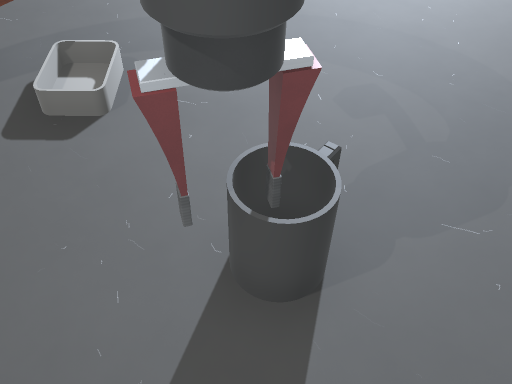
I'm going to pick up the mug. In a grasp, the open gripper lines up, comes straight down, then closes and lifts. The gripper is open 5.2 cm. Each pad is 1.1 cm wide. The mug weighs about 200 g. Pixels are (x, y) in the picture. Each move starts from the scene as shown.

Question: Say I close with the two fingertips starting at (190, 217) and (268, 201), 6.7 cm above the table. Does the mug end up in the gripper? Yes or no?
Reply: Yes

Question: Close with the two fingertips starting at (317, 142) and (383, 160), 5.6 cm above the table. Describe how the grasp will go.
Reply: The fingers miss it, and close on air.

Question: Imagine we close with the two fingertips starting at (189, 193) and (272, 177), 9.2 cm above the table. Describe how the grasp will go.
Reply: The fingers miss it, and close on air.

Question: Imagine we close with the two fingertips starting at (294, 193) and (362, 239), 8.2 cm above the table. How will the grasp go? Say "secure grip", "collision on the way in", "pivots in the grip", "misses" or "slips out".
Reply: secure grip

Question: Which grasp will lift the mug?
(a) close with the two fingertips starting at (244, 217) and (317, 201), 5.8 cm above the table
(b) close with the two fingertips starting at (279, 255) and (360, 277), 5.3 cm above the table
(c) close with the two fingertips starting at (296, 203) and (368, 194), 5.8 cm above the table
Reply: (c)

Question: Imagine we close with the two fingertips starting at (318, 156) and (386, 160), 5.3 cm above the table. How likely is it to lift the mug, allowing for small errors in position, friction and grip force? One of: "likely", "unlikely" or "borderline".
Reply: unlikely

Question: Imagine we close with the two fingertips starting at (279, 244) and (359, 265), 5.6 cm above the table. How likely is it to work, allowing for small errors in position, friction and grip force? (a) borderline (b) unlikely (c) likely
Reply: a
